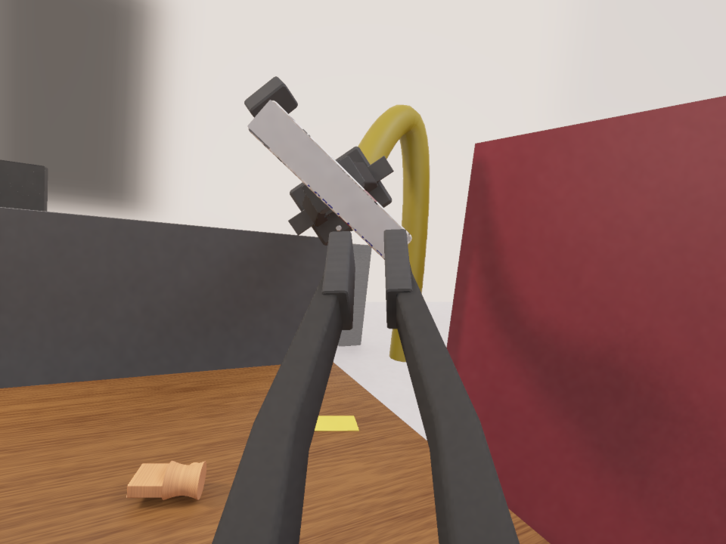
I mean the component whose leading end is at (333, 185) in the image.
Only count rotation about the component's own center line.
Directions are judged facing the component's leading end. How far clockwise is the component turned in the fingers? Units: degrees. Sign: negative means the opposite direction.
-12.9
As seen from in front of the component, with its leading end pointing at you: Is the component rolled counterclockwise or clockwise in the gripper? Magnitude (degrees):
12.9 degrees counterclockwise
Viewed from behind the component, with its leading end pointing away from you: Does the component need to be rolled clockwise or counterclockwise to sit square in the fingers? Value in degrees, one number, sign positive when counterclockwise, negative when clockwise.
12.9
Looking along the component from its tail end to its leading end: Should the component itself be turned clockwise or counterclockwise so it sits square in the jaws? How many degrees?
12.9 degrees counterclockwise
